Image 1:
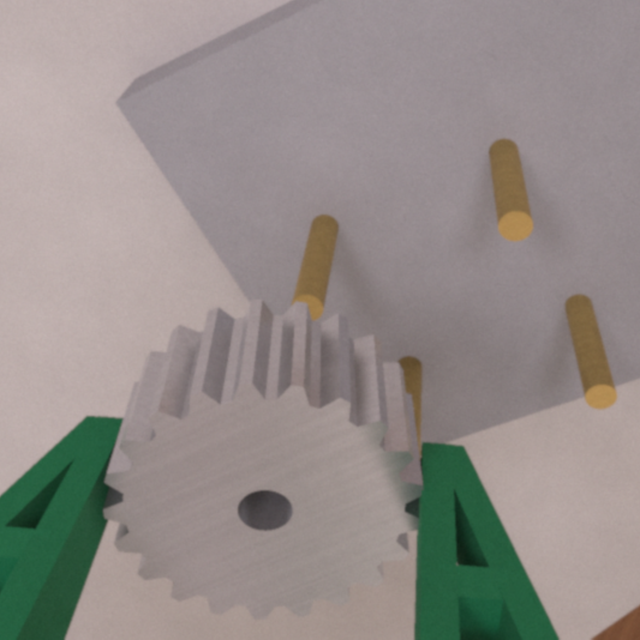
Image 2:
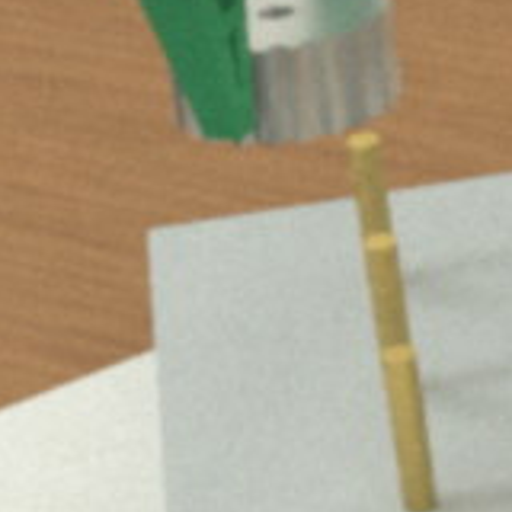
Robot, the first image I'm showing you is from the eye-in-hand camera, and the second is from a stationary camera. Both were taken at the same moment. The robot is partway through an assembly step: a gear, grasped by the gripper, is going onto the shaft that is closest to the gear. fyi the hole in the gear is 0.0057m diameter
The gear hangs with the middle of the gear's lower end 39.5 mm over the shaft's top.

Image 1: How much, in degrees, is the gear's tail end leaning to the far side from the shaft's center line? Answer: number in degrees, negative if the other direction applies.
-2.4
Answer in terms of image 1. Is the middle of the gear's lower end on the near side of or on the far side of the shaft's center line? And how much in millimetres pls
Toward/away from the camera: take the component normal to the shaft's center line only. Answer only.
near side, 12.4 mm
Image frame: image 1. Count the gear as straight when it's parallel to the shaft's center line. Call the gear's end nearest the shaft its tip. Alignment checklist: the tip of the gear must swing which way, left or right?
right
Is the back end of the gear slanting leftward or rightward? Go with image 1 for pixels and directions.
It slants rightward.
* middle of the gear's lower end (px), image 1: (273, 417)
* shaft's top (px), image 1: (307, 308)
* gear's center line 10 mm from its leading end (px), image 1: (267, 479)
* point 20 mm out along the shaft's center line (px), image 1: (289, 389)
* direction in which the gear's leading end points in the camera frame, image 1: [-0.04, -0.44, 0.90]
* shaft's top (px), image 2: (398, 354)
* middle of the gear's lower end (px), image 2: (287, 106)
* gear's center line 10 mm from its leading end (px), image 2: (279, 40)
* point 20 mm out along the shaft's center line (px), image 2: (380, 234)
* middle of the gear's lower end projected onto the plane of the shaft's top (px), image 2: (325, 342)
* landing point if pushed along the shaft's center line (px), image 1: (313, 243)
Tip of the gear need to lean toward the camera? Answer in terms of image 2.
No
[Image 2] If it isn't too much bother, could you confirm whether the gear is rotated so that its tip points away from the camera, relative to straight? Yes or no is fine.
No
